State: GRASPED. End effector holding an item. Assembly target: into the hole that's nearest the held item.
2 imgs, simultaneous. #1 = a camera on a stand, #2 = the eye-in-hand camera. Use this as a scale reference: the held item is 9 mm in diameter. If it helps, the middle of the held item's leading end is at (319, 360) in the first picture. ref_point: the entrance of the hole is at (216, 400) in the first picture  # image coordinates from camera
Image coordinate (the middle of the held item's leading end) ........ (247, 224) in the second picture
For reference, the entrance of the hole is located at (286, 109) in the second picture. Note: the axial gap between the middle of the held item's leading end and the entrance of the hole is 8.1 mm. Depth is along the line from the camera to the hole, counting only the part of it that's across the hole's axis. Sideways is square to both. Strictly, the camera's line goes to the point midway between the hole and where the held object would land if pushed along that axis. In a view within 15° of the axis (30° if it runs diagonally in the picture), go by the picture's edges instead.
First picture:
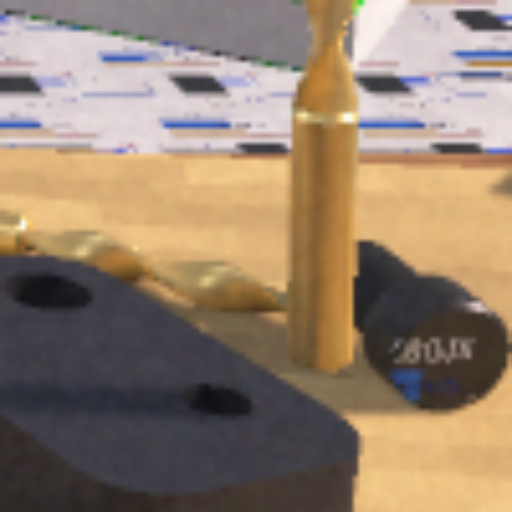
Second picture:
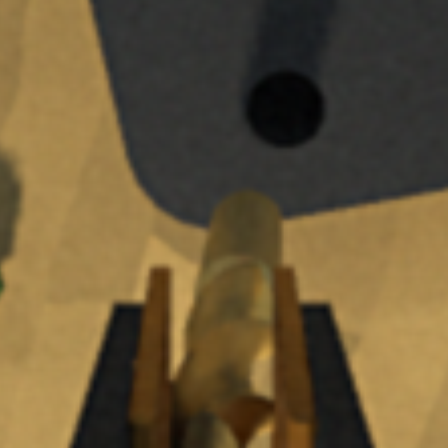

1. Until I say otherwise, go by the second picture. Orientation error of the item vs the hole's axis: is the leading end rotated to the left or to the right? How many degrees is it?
Left, 2°
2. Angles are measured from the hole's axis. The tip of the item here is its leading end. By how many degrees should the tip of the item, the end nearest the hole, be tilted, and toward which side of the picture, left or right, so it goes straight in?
2° to the right
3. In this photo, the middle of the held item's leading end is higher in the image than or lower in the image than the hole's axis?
Lower
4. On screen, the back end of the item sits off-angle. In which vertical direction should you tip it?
Down
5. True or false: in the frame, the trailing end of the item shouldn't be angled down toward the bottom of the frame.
False
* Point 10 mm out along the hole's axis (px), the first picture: (223, 341)
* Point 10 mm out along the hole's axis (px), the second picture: (283, 125)
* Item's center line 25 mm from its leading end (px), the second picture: (241, 267)
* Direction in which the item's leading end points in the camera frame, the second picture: [0.04, -0.30, 0.95]
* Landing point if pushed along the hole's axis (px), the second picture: (250, 208)
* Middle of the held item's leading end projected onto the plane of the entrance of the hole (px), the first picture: (313, 408)
